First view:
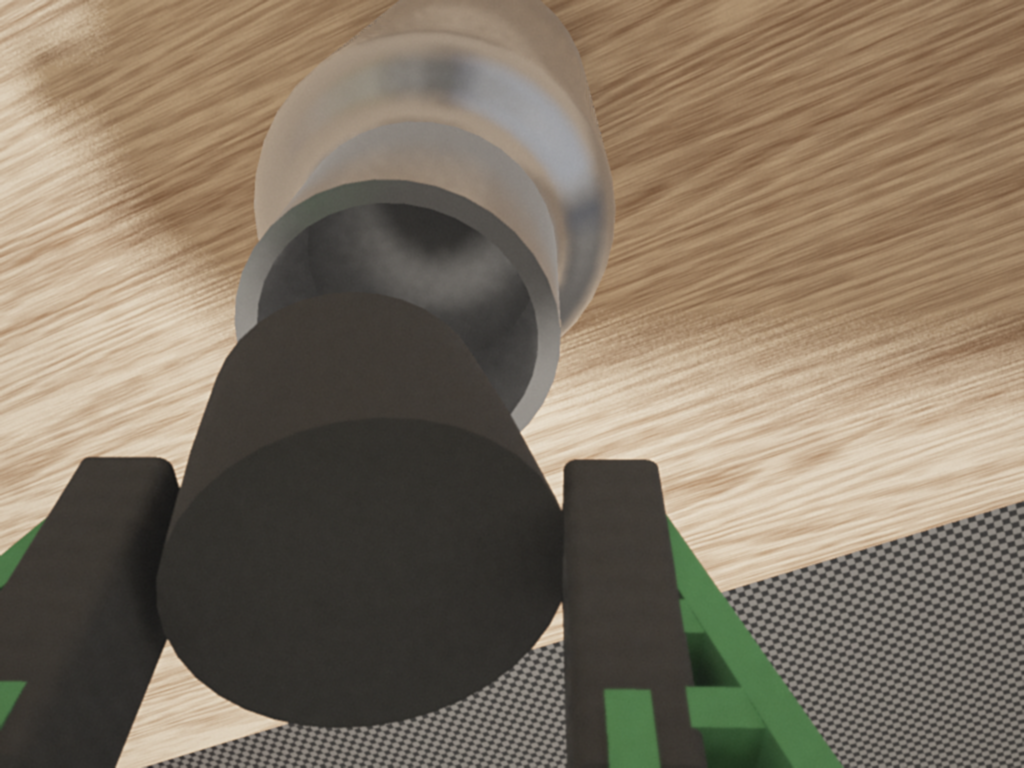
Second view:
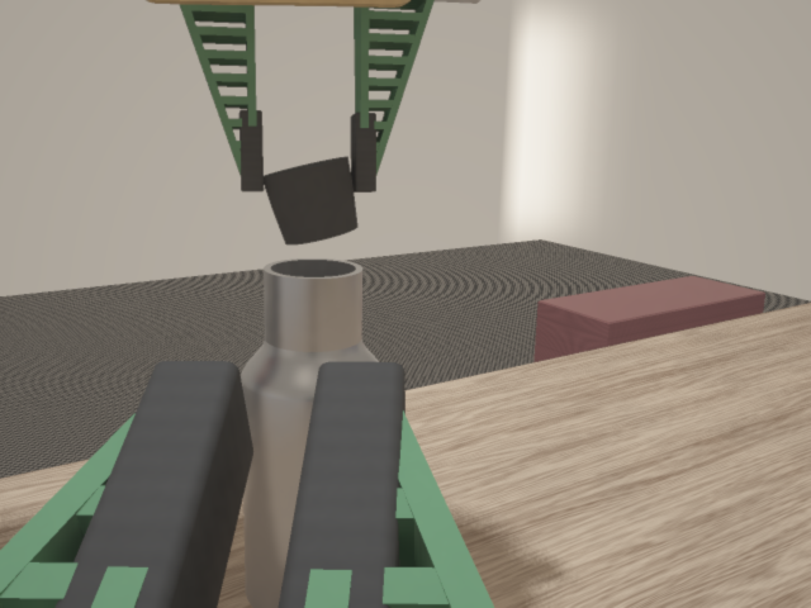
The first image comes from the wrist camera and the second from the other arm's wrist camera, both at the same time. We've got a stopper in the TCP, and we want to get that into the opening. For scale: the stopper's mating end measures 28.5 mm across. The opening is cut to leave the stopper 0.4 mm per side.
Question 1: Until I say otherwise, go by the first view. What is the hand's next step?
Swing the stopper's back end 14 degrees left, pivoting on its leading end. Shift the stopper 0.002 m right and 0.004 m towards the camera. Then guide it straight in.
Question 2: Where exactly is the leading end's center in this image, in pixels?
[351, 414]
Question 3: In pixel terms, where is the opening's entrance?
[397, 340]
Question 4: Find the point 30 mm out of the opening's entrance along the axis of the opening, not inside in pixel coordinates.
[344, 509]
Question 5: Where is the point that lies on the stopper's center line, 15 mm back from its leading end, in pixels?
[364, 513]
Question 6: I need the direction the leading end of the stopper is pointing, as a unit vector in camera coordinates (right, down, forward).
[-0.21, -0.52, 0.83]
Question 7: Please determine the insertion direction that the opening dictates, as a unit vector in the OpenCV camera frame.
[0.03, -0.48, 0.88]
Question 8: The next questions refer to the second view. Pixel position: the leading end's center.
[321, 235]
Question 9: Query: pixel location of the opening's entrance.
[313, 267]
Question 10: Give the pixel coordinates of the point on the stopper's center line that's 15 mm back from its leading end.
[311, 192]
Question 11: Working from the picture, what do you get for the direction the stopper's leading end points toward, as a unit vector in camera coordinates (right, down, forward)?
[0.22, 0.95, 0.23]
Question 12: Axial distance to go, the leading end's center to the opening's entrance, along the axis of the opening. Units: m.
0.011 m
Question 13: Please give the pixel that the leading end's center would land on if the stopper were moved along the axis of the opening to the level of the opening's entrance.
[321, 266]
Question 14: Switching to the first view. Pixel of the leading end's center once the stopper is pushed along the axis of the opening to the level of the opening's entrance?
[370, 363]
